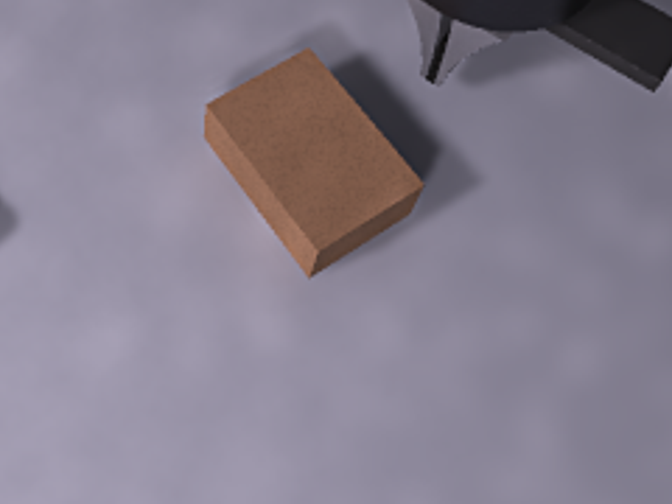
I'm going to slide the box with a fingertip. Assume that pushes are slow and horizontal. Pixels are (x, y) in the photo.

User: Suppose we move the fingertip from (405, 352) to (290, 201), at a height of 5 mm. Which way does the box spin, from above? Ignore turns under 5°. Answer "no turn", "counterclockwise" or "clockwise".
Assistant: clockwise
